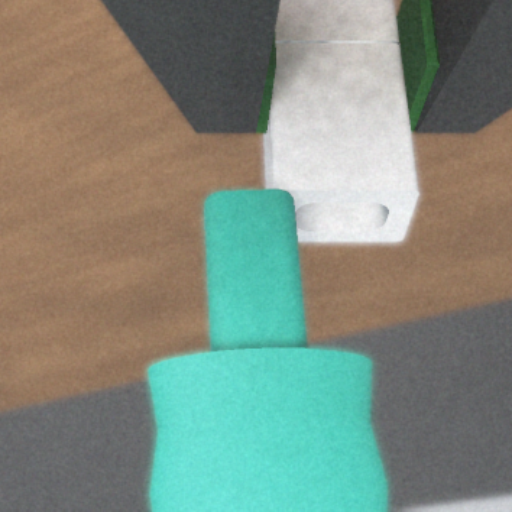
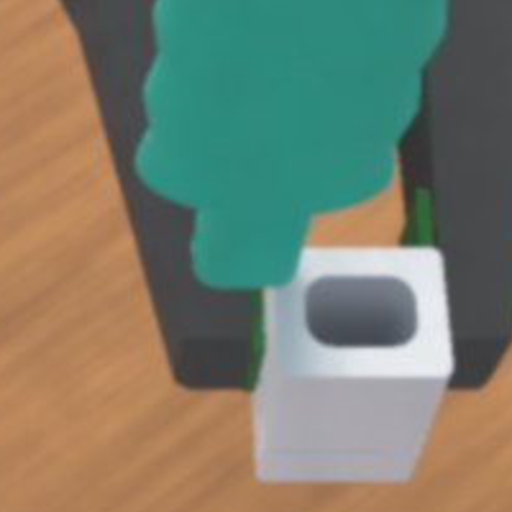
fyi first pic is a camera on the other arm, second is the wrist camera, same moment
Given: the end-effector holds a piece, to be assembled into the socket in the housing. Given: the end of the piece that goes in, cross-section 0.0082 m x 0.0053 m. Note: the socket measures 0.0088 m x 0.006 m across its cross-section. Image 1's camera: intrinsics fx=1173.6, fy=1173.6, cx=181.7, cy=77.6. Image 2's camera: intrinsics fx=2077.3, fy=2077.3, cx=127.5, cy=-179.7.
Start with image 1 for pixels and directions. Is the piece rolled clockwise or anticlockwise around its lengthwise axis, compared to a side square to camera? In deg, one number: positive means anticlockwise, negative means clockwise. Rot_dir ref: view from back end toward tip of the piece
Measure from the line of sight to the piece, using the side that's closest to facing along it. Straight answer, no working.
-5
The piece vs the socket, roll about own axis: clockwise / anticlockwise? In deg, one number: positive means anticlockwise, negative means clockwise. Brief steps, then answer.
Across its tip, its midline runs from [205, 204] to [290, 201]
Matched to the socket, that would run from [205, 204] to [290, 201]
So it's rolled about 0°
Answer: 0
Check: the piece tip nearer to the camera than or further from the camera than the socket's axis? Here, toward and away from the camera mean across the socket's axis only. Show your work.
Image 1: tip at [248, 203], socket at [340, 217]
Image 2: tip at [244, 257], socket at [361, 310]
Let g be the gap along the axis, d the offset away from image 1's camera, and s the offset to the right in image 1
s ≈ -8.4 mm
In image 1 it looks -1.9 mm out along the axis: 0.89 g + 0.46 d + 0.02 s = -1.9
In image 2 it looks 1.2 mm out along the axis: 0.41 g - 0.83 d + 0.38 s = 1.2
Solving: g = 0.6 mm, d = -5.0 mm
Answer: Nearer
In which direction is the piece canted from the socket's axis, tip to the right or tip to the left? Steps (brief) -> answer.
Tip at [248, 203]
20 mm back along its center line: [264, 420]
If it were straight, that would be at [256, 421]
The difference has a component of 7.9 px to the right
At about 12.32 px/mm, that's 7.9 / 12.32 = 0.6 mm
Its back end leans asin(0.6 / 20) = 2° that way, so its tip points to the left
Answer: Left
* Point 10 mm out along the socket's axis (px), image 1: [349, 317]
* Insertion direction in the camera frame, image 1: [0.00, -0.83, 0.56]
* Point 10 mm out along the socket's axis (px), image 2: [376, 255]
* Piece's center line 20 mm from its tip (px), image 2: [272, 135]
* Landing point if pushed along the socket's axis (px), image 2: [243, 261]
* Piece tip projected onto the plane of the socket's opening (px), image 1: [248, 196]
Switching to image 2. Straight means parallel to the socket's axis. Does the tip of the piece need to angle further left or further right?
Further right
